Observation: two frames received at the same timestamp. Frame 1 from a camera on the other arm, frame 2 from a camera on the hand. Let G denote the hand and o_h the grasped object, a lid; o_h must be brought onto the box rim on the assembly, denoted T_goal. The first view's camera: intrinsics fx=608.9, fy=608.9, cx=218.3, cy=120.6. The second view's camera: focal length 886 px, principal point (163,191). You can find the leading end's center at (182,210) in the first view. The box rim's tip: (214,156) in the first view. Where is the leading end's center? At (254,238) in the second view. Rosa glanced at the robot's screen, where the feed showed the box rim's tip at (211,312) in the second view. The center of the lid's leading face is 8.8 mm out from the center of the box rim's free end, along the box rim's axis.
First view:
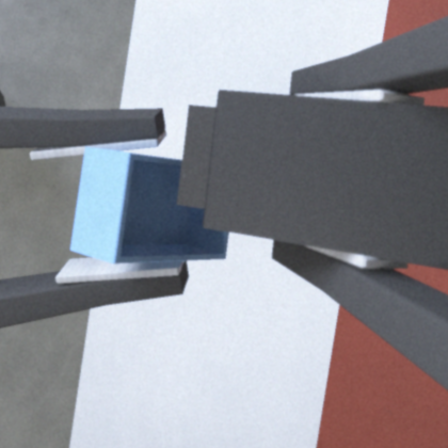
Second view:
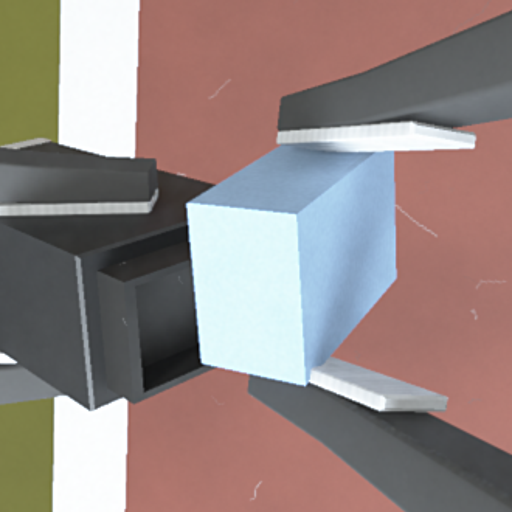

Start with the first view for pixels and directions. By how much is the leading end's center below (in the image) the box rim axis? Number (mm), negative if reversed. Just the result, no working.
15.5
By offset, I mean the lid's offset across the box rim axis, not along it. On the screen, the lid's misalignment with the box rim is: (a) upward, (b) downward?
(b) downward
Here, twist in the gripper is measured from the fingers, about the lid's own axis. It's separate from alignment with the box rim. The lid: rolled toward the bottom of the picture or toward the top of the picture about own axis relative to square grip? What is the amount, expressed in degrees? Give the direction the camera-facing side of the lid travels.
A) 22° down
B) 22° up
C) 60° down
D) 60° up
B
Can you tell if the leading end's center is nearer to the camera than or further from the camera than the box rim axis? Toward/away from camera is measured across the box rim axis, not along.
further
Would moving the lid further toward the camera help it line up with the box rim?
Yes
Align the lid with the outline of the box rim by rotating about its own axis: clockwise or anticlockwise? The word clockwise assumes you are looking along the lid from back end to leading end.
clockwise
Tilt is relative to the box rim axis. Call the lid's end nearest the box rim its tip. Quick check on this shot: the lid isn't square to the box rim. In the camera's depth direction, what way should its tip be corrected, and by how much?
Away from the camera, 19°
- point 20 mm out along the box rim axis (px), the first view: (147,147)
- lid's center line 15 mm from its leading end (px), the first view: (145,203)
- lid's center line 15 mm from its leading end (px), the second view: (334,248)
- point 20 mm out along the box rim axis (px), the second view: (289,345)
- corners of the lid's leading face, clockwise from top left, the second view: (185,202), (299,132), (306,265), (200,362)
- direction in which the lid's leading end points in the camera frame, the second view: [-0.84, -0.08, 0.53]
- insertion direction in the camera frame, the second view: [-0.62, -0.18, 0.77]
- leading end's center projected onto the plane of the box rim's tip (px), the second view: (220,227)
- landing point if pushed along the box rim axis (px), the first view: (212,215)
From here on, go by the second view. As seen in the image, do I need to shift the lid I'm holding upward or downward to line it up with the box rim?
downward
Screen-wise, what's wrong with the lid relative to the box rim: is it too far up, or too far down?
It's too far up on the screen.
